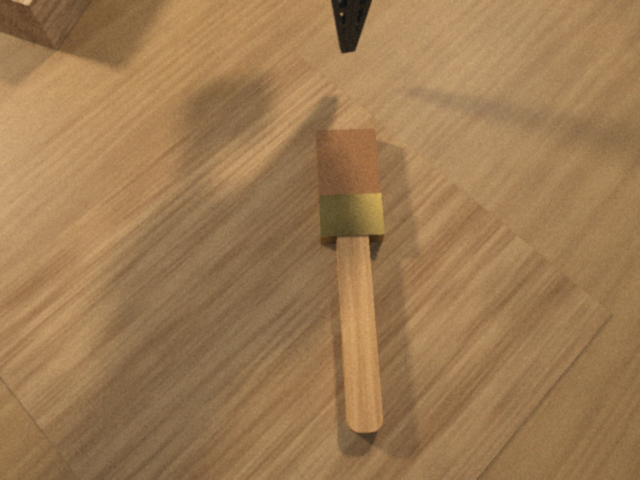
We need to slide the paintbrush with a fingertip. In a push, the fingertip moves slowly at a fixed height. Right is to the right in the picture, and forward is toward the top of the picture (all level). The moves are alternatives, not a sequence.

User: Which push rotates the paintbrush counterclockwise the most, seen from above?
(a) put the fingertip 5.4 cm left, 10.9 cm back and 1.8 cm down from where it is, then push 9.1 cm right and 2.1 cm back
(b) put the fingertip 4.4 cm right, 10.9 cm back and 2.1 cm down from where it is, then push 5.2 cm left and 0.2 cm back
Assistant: (b)
